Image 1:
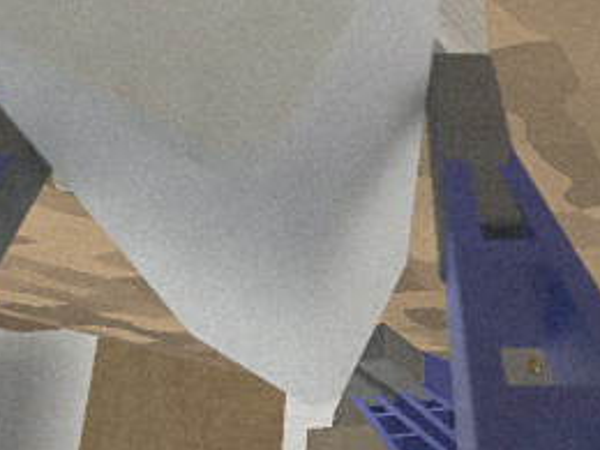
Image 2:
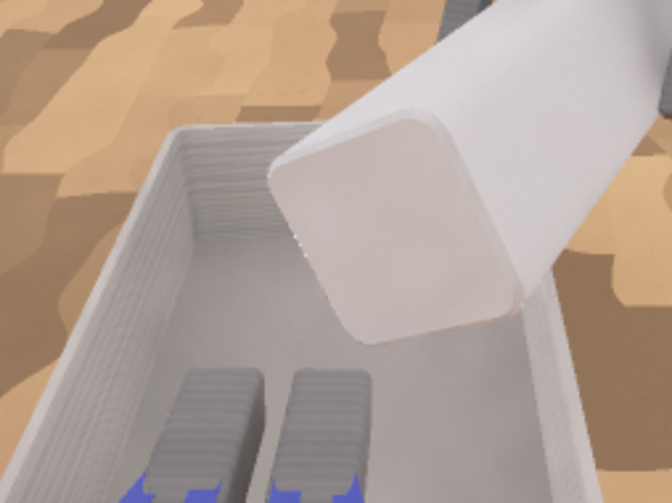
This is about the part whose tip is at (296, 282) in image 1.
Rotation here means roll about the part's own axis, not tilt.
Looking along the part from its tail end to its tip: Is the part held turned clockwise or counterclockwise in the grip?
Clockwise

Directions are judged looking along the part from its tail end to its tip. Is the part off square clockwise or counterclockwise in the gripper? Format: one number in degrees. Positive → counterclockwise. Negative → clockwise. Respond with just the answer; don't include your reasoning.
-28

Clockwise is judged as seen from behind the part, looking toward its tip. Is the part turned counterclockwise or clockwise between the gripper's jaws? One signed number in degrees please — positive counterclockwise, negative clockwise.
-28

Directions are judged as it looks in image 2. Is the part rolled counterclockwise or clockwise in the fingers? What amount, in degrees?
Counterclockwise, 28 degrees
